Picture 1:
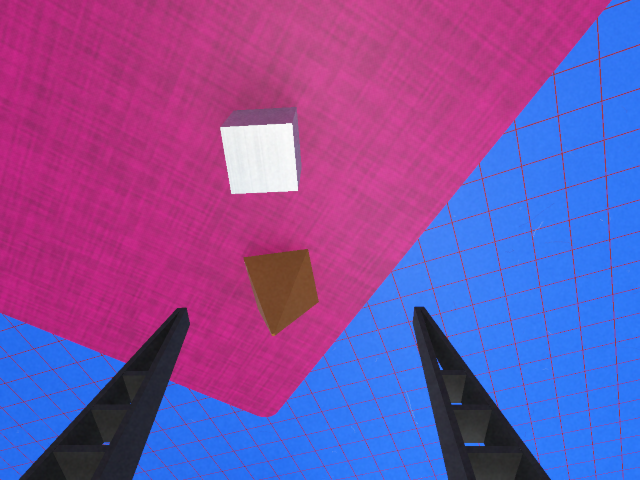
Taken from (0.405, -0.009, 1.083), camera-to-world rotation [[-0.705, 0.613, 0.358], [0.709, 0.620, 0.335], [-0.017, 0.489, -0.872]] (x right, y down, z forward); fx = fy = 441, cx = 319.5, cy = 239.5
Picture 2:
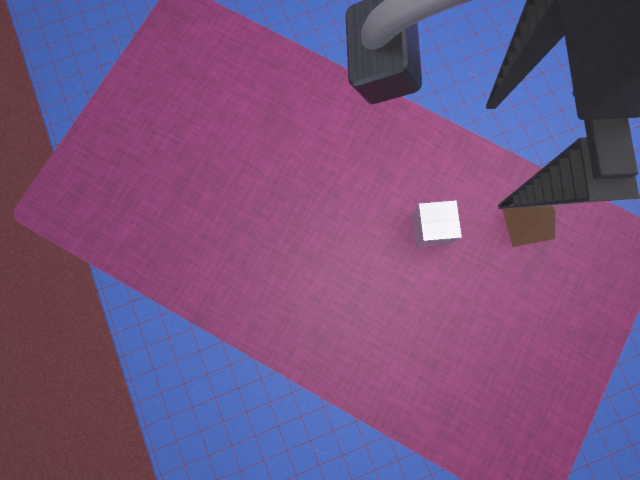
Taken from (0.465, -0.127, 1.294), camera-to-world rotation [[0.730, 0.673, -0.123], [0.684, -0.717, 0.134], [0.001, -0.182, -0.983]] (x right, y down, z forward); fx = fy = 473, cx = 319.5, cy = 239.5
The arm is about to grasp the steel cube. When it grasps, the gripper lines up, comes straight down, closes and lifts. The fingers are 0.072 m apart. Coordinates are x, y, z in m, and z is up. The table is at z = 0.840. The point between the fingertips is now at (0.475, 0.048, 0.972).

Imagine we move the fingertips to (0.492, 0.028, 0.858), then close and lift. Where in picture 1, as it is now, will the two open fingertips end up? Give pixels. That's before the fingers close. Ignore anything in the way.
(196, 179) and (329, 178)

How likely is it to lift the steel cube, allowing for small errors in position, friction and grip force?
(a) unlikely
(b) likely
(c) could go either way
b

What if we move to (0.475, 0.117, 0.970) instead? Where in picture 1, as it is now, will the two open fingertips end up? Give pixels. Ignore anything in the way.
(337, 415) and (529, 415)

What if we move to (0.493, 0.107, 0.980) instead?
(281, 448) and (480, 448)
